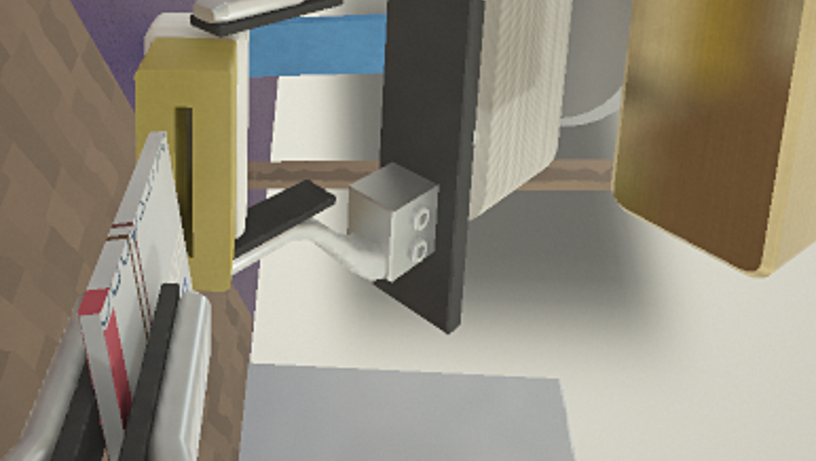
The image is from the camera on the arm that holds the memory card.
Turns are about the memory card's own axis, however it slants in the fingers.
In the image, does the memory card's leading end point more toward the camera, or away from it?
Away

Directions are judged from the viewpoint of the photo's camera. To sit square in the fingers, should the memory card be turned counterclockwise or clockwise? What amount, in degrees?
Clockwise, 9 degrees
